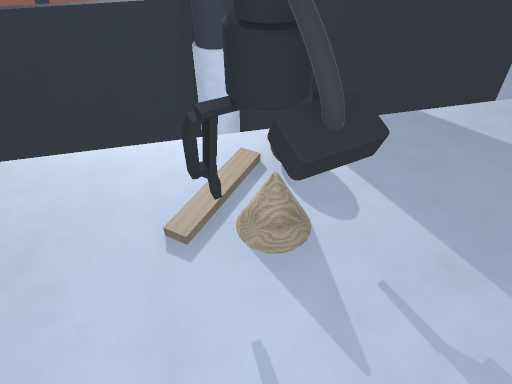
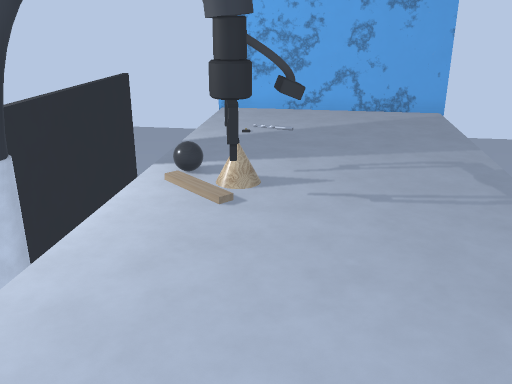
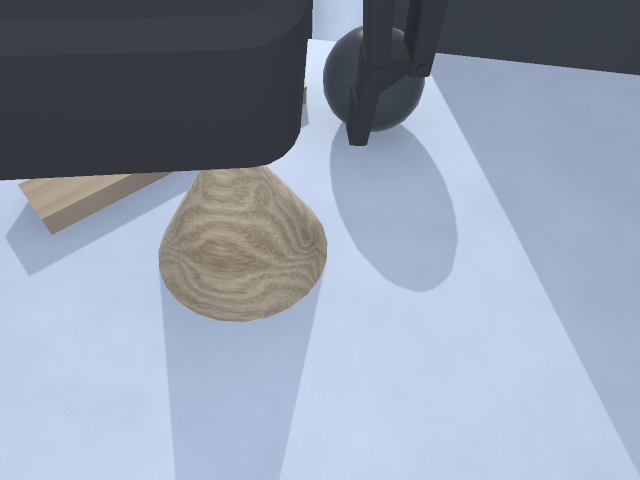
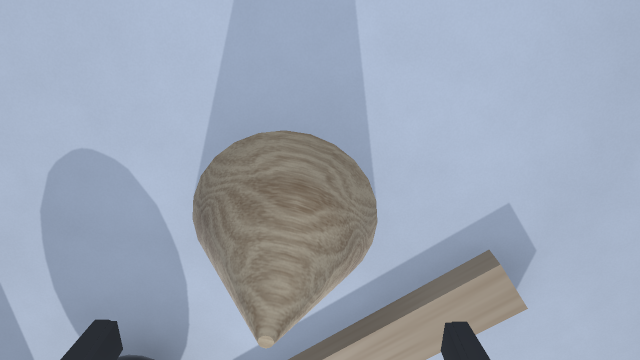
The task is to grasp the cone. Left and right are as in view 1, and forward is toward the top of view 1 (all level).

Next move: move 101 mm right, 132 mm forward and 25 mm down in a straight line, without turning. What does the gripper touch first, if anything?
The ball
